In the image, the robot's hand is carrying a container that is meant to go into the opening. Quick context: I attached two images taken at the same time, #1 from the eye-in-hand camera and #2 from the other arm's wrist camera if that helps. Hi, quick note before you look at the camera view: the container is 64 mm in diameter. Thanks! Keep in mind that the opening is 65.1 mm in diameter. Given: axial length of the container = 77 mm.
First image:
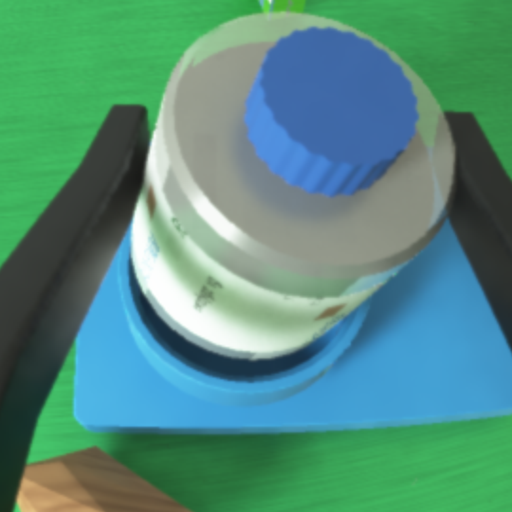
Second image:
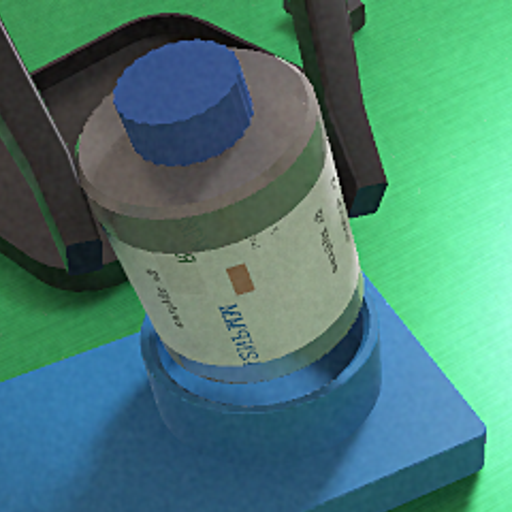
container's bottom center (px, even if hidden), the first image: [245, 249]
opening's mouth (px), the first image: [247, 265]
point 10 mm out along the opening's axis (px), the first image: [250, 253]
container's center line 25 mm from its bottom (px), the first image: [268, 211]
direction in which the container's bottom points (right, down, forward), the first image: [-0.26, 0.52, 0.81]
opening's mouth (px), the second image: [259, 325]
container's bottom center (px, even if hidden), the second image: [262, 305]
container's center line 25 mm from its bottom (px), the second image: [238, 243]
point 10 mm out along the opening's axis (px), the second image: [255, 300]
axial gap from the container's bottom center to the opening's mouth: 8.5 mm
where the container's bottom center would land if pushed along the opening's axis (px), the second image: [265, 326]
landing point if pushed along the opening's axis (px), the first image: [242, 260]

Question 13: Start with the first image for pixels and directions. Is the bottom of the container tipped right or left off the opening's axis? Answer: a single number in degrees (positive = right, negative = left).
-9

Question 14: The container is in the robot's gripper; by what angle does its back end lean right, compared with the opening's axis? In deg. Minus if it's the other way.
9

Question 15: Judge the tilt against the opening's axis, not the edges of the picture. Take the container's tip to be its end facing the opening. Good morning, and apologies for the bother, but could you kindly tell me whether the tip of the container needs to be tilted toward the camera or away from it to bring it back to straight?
Away

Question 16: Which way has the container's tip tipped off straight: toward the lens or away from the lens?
Toward the lens, by 2°.

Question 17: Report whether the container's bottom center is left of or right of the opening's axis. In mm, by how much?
1.6 mm left

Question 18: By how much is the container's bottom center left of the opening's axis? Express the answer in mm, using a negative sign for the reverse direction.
1.6

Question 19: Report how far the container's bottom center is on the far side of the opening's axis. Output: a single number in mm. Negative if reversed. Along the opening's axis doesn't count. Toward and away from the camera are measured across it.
1.3

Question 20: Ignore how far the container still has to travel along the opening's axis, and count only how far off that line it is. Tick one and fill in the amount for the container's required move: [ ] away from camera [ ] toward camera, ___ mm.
Toward camera, 1.3 mm

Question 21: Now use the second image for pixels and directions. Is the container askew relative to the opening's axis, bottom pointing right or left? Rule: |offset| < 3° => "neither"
right

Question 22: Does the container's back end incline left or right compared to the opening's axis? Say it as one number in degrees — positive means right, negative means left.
-9

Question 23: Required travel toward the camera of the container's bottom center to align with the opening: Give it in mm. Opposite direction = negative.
-1.2
